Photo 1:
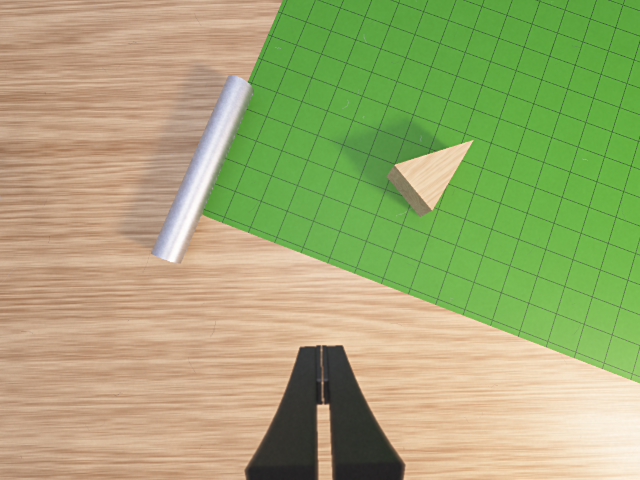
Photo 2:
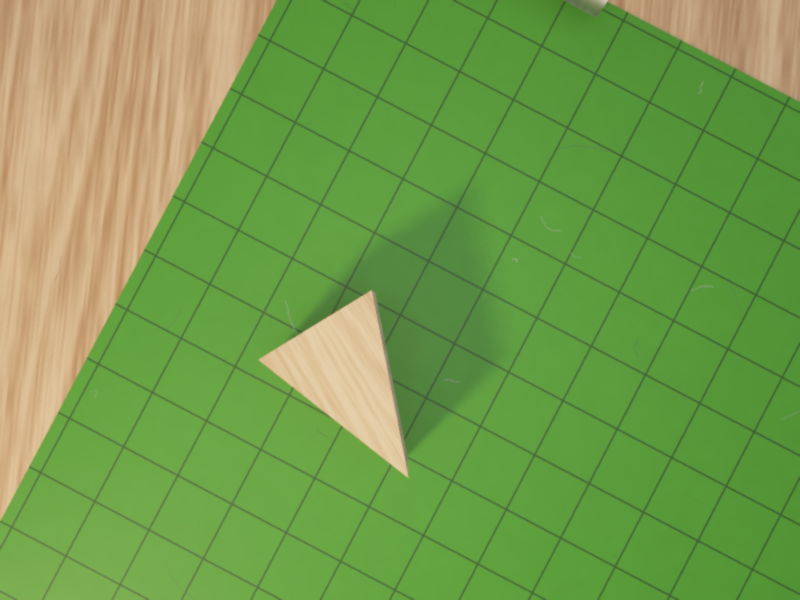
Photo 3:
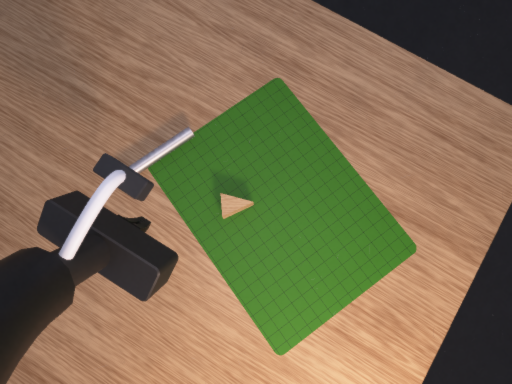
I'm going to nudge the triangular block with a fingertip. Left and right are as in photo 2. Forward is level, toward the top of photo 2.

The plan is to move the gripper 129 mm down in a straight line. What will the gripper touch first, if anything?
The table
